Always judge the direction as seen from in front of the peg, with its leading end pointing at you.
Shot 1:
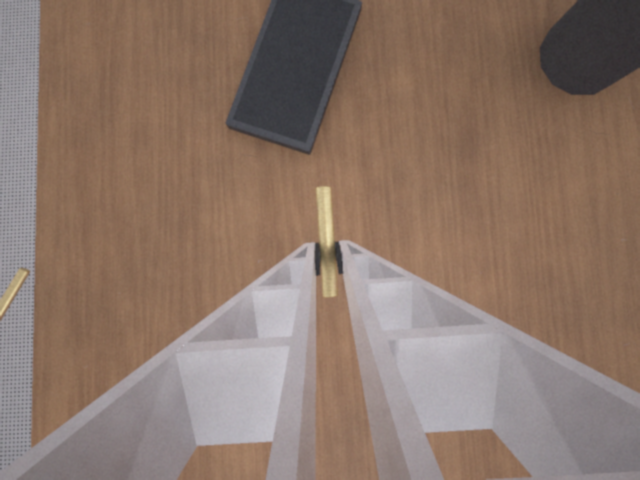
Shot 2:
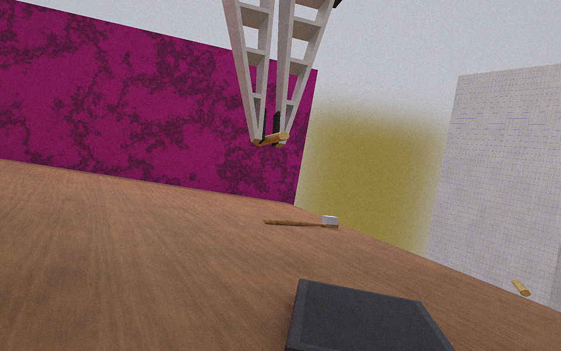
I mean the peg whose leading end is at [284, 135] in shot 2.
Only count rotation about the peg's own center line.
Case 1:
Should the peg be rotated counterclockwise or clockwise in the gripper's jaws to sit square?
clockwise

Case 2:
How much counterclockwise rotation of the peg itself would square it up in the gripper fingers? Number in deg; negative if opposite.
-12
